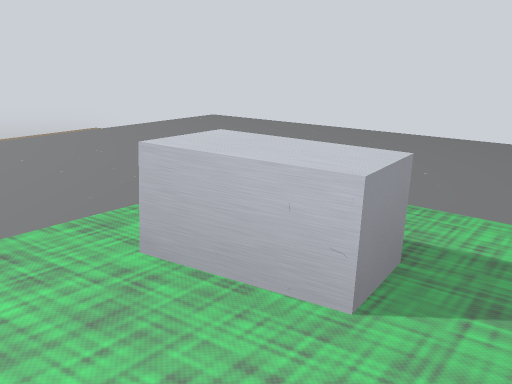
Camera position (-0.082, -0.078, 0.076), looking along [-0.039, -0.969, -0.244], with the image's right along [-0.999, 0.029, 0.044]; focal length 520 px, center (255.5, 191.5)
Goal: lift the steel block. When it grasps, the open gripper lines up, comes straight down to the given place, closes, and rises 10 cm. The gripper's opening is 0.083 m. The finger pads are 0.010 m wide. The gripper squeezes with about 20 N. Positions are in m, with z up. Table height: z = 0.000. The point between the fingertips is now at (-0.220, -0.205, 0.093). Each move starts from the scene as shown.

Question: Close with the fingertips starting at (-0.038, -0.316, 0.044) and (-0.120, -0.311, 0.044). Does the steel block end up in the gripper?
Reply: No.

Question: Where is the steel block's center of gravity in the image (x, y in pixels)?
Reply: (273, 203)

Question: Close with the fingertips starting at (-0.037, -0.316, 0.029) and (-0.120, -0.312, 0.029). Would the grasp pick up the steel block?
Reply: No.
